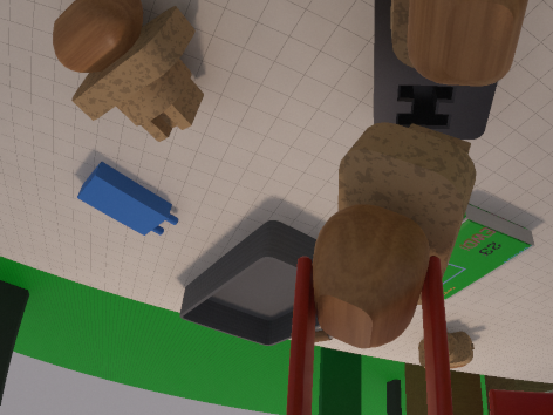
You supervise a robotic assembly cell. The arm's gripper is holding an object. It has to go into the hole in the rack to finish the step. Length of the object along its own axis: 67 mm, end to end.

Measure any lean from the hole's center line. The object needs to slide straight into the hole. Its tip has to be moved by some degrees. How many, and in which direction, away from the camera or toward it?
14 degrees, toward the camera.

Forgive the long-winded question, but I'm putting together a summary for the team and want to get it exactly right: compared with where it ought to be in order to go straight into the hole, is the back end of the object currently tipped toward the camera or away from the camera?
Toward

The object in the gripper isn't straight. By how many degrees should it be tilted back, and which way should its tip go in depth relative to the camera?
14°, tip toward the camera

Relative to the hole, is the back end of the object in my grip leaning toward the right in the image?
No

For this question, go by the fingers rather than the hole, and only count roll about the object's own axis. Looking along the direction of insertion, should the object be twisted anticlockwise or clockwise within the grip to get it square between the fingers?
anticlockwise

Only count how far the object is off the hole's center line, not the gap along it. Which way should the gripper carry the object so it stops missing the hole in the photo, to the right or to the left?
It should carry it to the left.

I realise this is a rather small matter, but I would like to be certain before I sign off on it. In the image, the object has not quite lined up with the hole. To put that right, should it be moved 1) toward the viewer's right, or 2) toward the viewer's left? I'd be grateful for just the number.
2

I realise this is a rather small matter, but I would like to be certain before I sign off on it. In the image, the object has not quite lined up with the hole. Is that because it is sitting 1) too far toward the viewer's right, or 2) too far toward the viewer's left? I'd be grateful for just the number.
1

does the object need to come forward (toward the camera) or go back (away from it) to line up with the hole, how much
back, 8 mm
